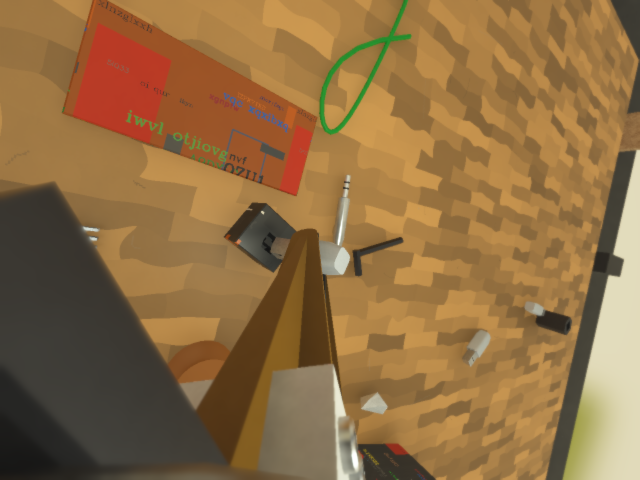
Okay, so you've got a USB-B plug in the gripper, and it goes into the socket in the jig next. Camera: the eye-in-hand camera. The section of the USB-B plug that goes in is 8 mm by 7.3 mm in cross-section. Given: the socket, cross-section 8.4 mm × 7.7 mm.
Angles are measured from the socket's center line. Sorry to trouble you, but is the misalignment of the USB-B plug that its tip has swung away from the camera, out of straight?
No
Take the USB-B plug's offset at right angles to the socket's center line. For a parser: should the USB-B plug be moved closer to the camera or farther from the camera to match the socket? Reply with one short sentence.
It should be moved closer to the camera.
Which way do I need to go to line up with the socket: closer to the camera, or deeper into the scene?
Closer to the camera.
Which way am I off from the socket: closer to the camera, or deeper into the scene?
Deeper into the scene.
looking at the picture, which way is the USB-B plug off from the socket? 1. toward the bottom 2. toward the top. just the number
1
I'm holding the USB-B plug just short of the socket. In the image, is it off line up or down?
down
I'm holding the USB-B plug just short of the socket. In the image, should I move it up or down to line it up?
up
